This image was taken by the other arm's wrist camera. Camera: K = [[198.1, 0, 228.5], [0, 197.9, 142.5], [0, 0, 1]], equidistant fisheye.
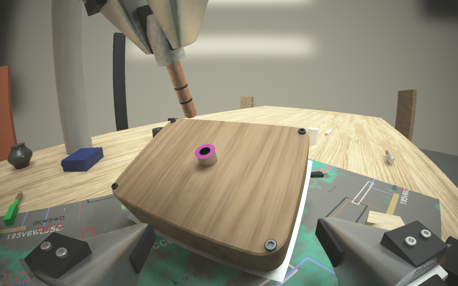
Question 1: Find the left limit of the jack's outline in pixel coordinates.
(199, 153)
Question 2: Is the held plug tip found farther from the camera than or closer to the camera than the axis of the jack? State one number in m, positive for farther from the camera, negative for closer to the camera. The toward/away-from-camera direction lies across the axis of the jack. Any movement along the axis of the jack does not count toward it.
0.0004
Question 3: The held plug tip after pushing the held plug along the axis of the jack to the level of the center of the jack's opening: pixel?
(204, 150)
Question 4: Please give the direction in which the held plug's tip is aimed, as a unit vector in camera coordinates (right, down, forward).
[0.19, 0.73, 0.66]
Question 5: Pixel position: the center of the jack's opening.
(204, 151)
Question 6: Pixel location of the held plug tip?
(191, 115)
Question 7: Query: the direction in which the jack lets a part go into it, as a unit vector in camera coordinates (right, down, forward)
[0.21, 0.75, 0.63]
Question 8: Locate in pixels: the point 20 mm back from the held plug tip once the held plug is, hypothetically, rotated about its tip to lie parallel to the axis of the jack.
(178, 79)
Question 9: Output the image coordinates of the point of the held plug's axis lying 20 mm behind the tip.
(178, 80)
